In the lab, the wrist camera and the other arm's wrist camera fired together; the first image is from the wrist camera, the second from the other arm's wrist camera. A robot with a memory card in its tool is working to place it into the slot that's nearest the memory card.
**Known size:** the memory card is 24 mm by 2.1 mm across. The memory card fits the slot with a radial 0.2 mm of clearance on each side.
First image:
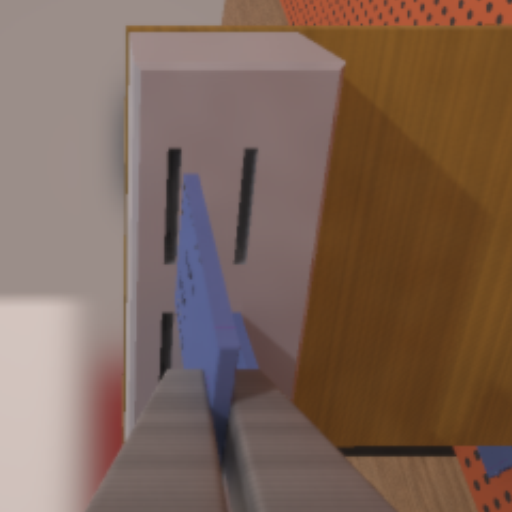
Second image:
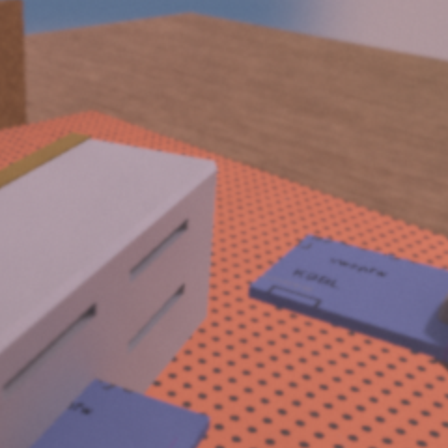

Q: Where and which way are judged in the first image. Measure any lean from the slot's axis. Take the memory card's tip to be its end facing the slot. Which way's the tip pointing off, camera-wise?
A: Toward the camera.
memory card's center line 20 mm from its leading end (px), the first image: (203, 341)
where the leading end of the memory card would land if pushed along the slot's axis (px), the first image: (173, 186)
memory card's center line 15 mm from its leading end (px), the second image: (368, 289)
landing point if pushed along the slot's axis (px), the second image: (171, 238)
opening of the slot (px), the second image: (160, 248)
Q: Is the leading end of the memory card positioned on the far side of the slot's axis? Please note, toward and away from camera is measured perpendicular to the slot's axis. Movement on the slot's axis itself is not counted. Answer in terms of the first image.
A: no
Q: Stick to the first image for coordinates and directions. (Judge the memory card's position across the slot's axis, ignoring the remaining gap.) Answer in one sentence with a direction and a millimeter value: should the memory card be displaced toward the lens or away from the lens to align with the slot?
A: It should be displaced 4.6 mm away from the lens.
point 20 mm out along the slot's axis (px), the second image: (272, 275)
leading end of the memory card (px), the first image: (185, 241)
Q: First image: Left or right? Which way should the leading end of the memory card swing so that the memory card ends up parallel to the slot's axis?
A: left
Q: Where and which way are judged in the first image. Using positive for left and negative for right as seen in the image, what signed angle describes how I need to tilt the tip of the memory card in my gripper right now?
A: 2°
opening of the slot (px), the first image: (172, 209)
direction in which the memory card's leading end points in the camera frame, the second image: [-0.80, -0.23, 0.55]
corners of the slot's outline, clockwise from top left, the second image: (129, 270), (188, 217), (187, 229), (129, 284)
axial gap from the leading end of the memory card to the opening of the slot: 19.8 mm
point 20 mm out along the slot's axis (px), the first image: (184, 268)
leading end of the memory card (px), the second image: (279, 263)
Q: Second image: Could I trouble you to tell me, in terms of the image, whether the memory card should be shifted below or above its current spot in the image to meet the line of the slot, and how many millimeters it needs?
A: Below, 2.2 mm
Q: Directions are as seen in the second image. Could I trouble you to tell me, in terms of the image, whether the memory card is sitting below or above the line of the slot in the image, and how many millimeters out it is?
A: Above, 2.2 mm
